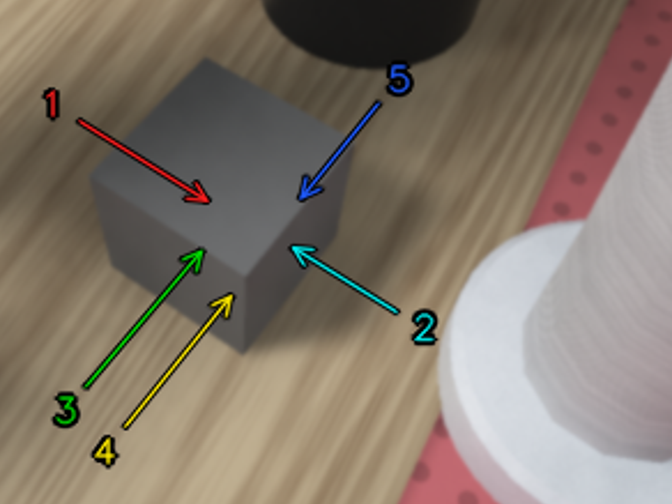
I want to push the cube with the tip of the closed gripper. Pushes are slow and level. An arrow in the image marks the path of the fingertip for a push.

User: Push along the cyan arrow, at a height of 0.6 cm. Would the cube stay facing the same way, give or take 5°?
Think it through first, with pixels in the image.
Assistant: The push goes from (396, 311) to (293, 247).
In the image, it goes mostly left.
The center of mass is at (224, 208). Projected to the push's height, it's at (224, 240).
The push's line passes above the center of mass.
Pushing left, above the center of mass, turns it counterclockwise.
Answer: No.
